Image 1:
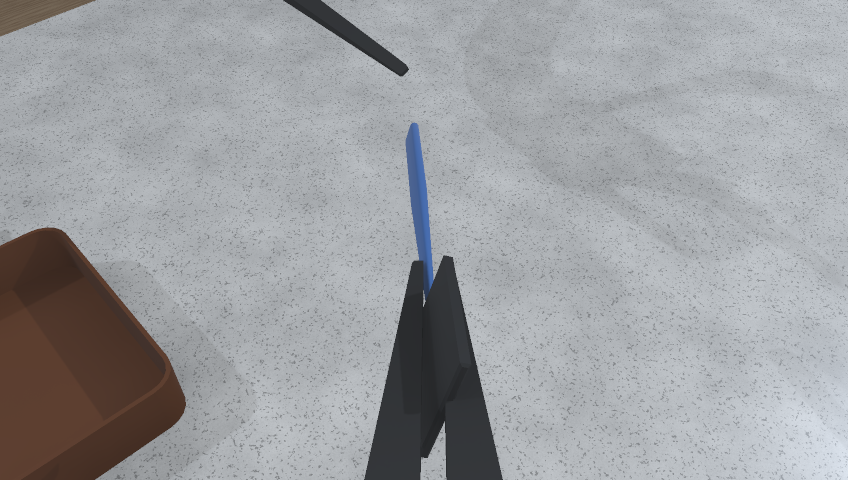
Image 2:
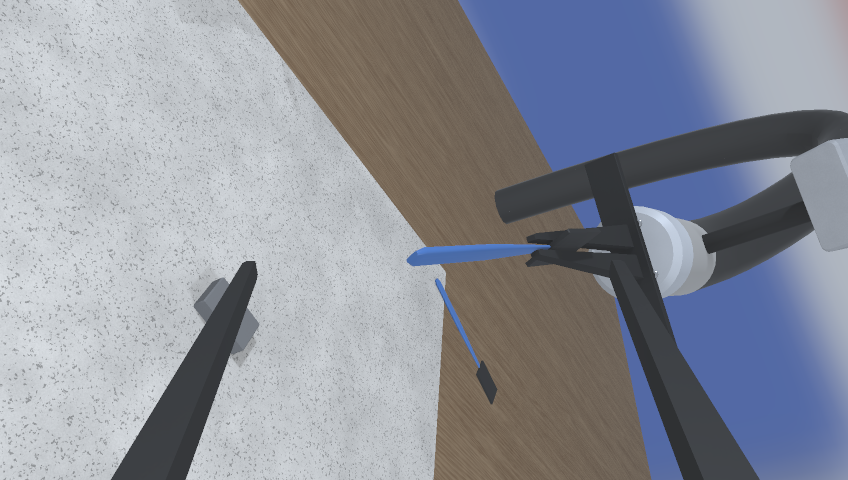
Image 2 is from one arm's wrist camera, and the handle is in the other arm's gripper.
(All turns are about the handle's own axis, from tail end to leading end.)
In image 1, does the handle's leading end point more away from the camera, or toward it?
Away
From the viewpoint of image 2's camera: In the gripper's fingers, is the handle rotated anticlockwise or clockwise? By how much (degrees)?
17.9 deg anticlockwise
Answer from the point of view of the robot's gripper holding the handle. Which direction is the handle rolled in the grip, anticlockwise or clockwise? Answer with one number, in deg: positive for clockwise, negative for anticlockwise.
17.9
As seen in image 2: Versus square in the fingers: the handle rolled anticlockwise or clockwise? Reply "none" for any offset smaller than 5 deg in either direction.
Anticlockwise
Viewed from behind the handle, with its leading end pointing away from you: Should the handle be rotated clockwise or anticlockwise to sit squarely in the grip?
Anticlockwise
